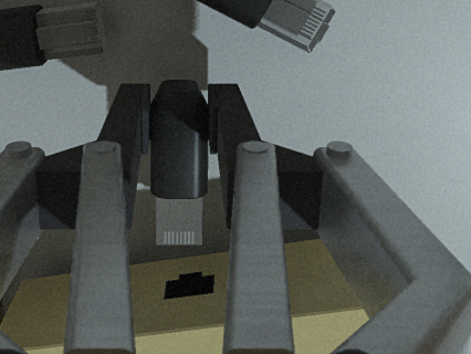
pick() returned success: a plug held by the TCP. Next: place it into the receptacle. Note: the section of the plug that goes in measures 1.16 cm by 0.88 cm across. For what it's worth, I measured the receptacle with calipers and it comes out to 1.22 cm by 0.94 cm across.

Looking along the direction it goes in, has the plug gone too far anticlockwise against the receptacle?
Yes
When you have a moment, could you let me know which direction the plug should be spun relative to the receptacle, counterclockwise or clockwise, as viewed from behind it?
Clockwise
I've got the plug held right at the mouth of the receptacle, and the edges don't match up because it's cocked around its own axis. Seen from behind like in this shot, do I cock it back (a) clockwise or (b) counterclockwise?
a
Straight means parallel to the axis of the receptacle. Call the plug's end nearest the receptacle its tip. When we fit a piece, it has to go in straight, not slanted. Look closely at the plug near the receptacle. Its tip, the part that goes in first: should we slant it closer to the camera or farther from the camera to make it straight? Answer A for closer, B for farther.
A
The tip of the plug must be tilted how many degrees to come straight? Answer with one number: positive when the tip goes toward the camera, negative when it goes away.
+2.6°
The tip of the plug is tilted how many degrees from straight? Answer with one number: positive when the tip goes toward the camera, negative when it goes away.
-2.6°
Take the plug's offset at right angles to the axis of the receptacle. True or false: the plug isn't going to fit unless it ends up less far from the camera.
True
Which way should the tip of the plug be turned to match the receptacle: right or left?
Right
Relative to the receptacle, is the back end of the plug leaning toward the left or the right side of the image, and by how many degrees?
Toward the right side, 11.5 degrees
